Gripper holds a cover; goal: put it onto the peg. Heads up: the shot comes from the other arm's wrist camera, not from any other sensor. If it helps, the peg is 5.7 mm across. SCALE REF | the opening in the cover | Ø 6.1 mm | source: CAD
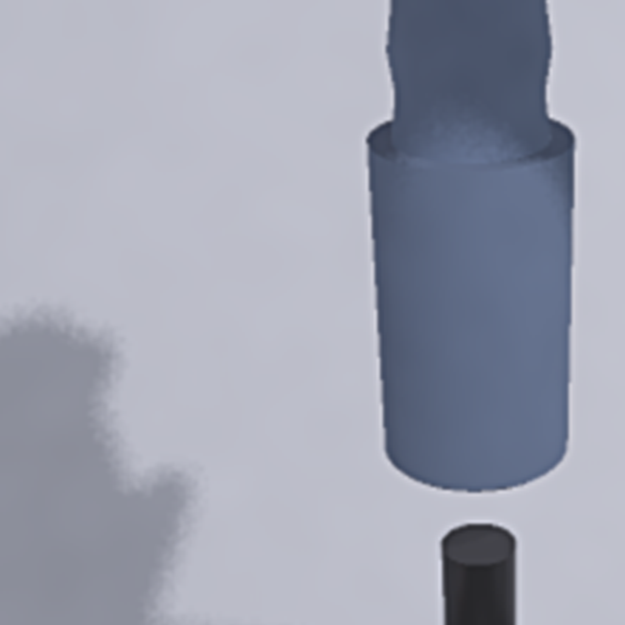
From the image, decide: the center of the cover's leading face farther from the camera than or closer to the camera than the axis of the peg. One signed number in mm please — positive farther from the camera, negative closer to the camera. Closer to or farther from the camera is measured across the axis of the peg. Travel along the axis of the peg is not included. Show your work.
Leading end at (476, 446), peg at (478, 543)
Gap along the axis ≈ 8.2 mm
Pushed straight on, it lands at (478, 543)
Its miss has a component of 0.2 px closer to the camera
Scale that way ≈ 7.41 px/mm
Offset = 0.2 / 7.41 = 0.0 mm
So: 0.0
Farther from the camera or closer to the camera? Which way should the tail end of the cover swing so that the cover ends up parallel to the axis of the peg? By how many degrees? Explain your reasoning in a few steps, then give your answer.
If it were straight, the cover would be seen about 61° from end-on
It's seen about 61° from end-on
Its tail end leans 61 - 61 = 0°
So: 0°
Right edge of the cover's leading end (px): (567, 445)
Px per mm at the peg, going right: 13.5
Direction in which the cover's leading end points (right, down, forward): [0.00, 0.83, 0.55]
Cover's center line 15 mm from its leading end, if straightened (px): (472, 245)
